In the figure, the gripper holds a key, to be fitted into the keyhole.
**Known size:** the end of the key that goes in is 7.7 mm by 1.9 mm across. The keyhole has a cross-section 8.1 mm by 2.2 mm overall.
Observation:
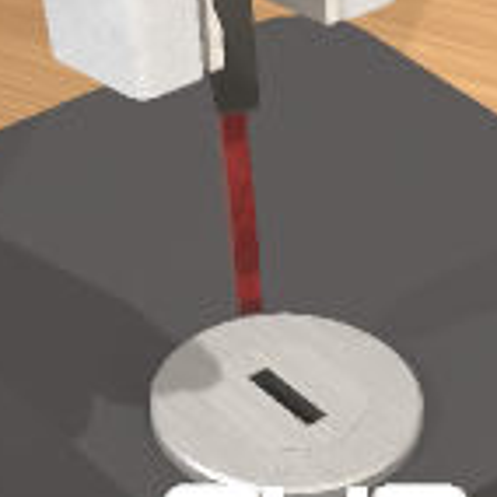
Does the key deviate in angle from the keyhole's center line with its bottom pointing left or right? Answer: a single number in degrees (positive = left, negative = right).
-4
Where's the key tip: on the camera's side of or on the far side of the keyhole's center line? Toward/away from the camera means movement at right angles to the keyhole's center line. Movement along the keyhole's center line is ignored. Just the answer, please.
far side
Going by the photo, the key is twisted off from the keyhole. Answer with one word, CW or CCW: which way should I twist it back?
CCW
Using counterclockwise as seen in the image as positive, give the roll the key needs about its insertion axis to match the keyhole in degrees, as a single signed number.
32
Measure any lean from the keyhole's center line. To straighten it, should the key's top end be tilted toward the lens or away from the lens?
Away from the lens, 4 degrees.
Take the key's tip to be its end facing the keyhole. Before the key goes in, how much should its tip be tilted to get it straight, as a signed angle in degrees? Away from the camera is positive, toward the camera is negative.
-4°
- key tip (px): (248, 304)
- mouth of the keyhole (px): (286, 396)
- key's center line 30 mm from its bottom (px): (221, 8)
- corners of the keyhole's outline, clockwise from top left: (246, 377), (266, 367), (327, 415), (307, 426)
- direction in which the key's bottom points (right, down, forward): [0.04, 0.73, 0.68]
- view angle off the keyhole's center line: 49 degrees
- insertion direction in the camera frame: [-0.04, 0.77, 0.63]
